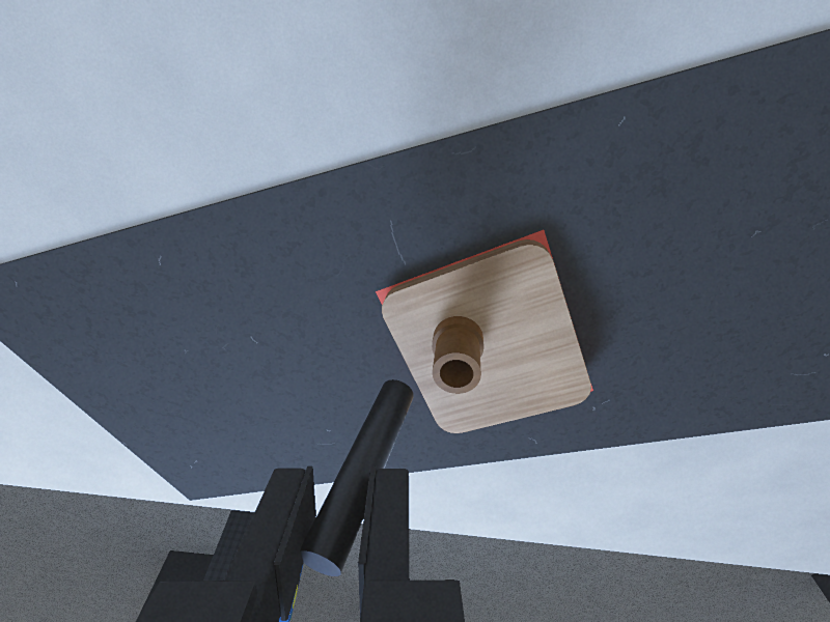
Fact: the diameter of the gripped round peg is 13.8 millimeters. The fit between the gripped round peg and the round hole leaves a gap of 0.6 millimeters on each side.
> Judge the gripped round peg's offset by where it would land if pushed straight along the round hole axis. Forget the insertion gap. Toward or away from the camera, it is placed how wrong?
Too far away from the camera

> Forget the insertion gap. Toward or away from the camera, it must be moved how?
Toward the camera

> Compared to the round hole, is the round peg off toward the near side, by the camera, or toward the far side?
Toward the far side, 4.1 mm.

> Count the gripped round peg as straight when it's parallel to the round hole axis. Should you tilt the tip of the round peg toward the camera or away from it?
away

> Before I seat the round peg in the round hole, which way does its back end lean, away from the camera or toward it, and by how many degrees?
Away from the camera, by 12 degrees.

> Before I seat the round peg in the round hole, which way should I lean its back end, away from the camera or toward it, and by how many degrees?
Toward the camera, by 12 degrees.

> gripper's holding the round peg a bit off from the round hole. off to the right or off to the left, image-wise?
to the left

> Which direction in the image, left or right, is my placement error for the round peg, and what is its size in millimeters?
Left, 23.8 mm

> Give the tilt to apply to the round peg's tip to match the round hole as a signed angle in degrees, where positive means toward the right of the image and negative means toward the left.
-10°

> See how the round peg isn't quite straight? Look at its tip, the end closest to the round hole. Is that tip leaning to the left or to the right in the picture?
Right

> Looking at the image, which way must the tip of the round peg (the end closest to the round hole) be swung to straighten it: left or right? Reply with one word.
left
